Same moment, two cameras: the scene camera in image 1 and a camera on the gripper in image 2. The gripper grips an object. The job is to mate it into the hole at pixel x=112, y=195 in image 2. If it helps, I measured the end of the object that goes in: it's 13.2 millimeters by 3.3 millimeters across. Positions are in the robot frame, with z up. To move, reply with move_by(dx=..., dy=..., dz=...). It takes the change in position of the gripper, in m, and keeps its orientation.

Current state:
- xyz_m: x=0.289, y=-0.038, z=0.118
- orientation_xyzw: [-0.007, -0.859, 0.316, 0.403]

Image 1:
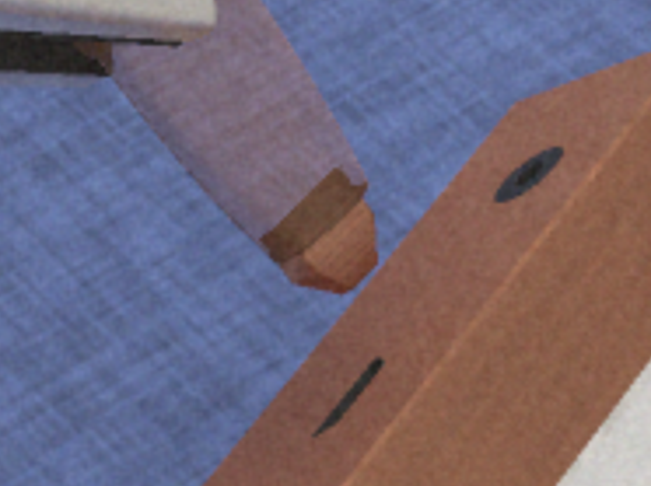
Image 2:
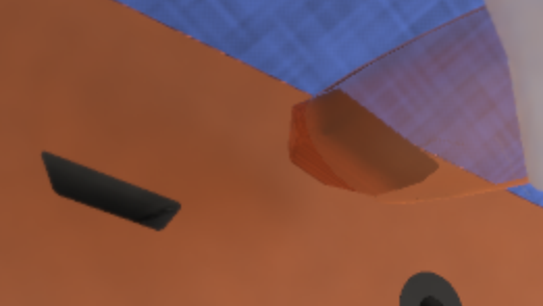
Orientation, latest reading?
[-0.007, -0.859, 0.316, 0.403]

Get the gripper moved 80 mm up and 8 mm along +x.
move_by(dx=0.008, dy=0.000, dz=0.080)
